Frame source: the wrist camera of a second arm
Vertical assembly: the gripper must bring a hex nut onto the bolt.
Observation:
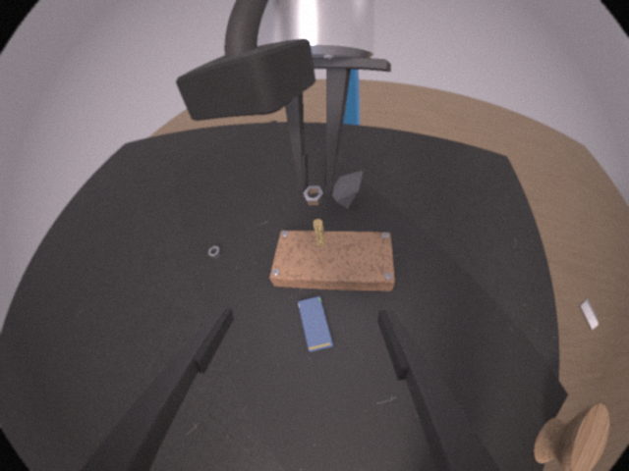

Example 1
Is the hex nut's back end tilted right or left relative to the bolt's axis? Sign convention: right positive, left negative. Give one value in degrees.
-4
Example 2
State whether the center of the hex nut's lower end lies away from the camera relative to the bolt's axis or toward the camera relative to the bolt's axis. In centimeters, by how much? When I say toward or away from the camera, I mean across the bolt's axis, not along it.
0.06 cm away
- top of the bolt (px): (317, 222)
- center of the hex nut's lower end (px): (314, 197)
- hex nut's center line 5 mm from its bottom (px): (313, 194)
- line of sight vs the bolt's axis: 42 deg
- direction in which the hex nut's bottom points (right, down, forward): [0.14, 0.35, 0.93]
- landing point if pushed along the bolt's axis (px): (318, 221)
